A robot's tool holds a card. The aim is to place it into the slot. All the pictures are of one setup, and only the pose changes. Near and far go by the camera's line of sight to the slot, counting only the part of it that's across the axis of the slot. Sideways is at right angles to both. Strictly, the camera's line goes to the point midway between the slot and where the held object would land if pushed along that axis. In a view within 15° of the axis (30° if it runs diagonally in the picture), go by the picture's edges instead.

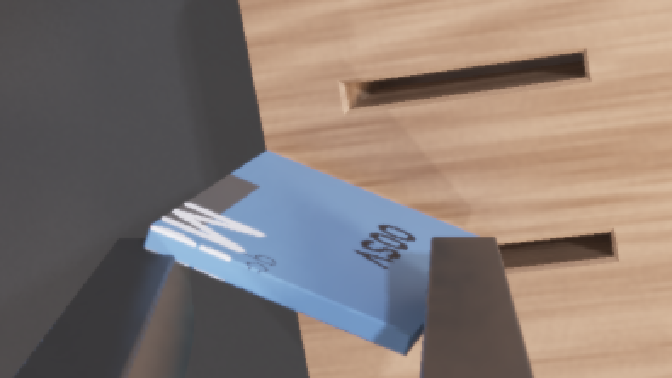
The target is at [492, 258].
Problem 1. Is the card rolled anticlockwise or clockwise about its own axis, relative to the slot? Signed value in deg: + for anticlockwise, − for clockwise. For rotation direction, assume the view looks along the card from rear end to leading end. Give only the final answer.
-29

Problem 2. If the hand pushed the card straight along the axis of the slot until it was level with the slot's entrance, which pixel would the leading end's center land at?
[380, 198]

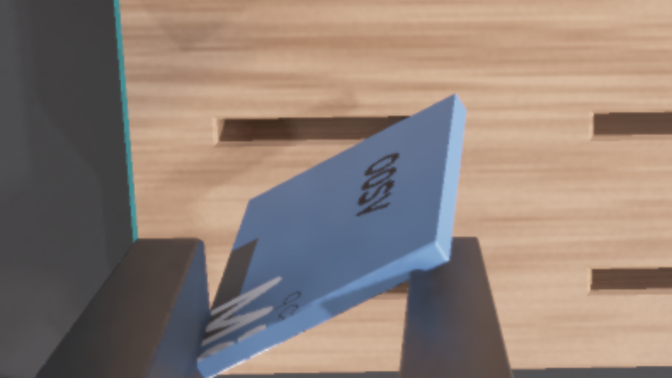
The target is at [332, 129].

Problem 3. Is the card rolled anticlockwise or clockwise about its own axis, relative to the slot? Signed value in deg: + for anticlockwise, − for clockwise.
29

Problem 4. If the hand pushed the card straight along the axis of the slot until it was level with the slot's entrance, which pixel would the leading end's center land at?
[361, 109]

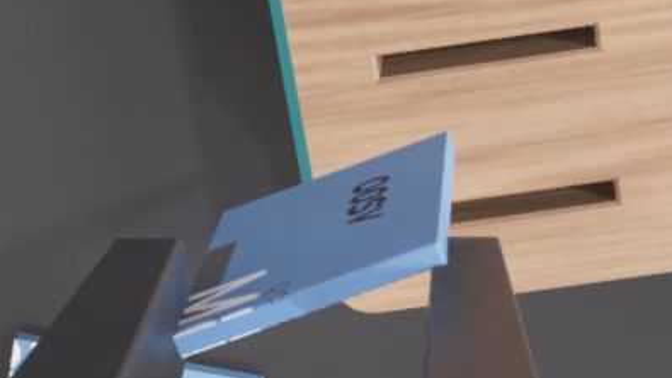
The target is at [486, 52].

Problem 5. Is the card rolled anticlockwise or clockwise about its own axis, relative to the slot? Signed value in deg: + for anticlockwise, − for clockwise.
13

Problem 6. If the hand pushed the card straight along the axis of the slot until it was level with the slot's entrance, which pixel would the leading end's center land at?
[351, 116]

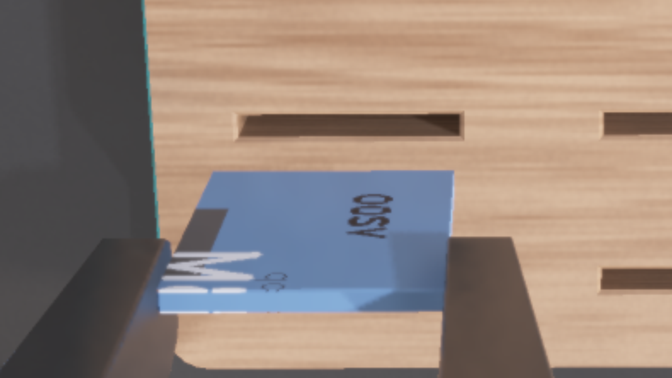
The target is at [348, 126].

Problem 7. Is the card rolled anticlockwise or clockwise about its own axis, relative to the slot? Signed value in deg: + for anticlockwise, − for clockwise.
0

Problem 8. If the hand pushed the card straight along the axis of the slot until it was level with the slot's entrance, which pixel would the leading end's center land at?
[348, 126]

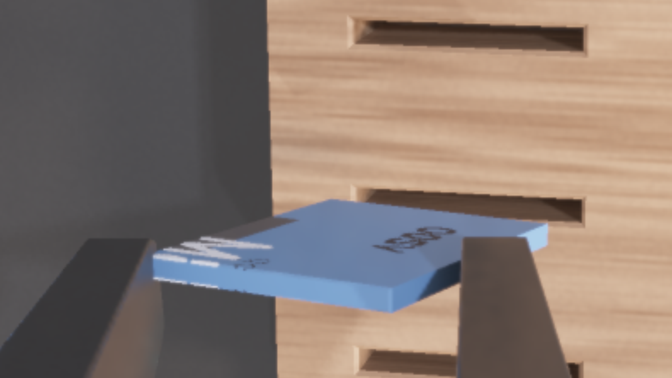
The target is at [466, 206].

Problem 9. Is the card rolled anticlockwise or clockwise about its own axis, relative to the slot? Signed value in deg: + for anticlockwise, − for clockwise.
0

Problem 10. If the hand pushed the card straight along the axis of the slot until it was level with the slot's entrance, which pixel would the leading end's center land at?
[463, 188]

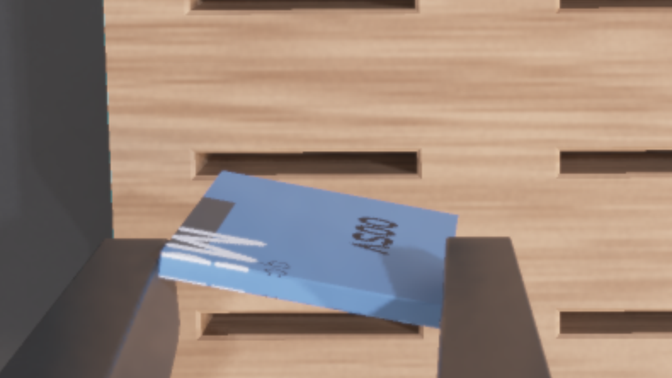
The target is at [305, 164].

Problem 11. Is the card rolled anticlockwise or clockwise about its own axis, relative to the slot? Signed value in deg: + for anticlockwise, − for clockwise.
-11

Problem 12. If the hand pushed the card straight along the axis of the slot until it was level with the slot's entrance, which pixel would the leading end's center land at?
[353, 169]

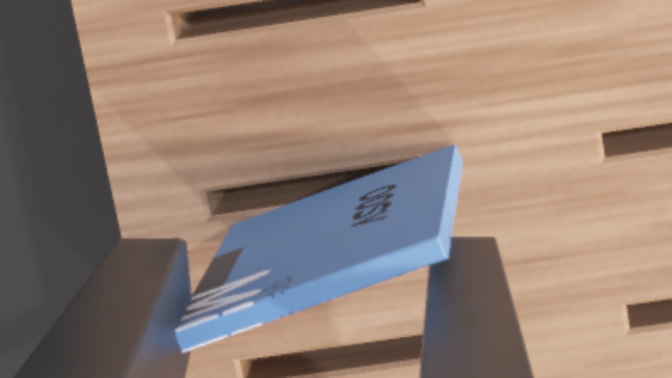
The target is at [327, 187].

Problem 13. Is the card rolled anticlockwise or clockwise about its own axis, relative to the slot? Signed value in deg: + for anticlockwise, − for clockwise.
12

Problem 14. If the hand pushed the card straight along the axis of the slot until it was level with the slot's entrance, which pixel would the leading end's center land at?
[347, 192]

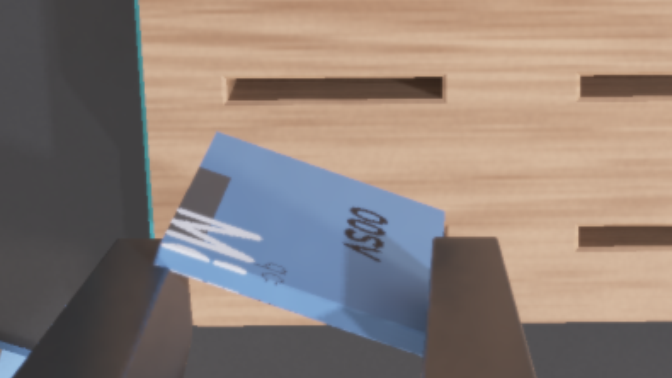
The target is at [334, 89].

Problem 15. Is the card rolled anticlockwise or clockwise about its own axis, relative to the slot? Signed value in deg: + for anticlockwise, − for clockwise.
-21

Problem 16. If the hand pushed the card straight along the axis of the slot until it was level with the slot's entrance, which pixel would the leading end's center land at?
[345, 105]
